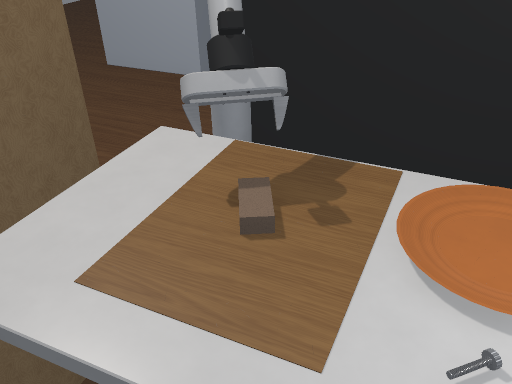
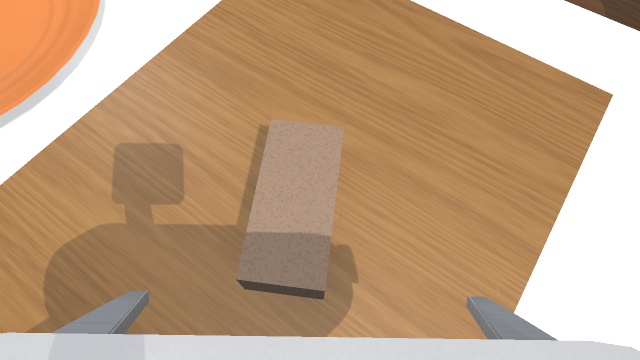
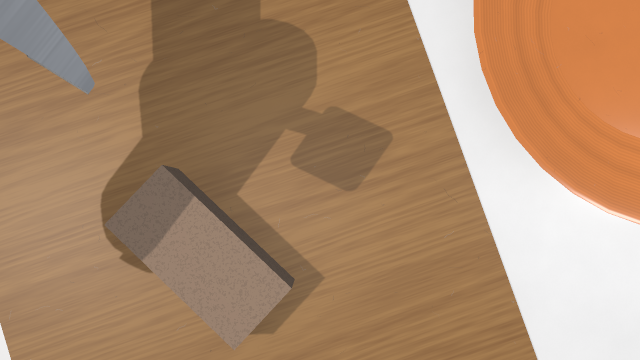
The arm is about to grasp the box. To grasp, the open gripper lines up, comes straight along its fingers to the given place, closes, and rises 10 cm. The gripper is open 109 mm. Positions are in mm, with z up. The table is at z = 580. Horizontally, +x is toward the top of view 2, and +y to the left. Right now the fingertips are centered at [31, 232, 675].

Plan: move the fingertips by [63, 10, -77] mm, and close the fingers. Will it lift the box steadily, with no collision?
Yes

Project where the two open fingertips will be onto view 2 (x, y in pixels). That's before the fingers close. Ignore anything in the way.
[203, 207] and [386, 210]

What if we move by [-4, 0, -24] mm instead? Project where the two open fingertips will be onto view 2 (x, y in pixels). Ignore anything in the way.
[170, 317] and [446, 321]

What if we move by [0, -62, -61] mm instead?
[325, 317] and [548, 320]

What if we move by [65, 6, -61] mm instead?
[203, 194] and [398, 197]

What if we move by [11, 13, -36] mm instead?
[156, 283] and [403, 286]
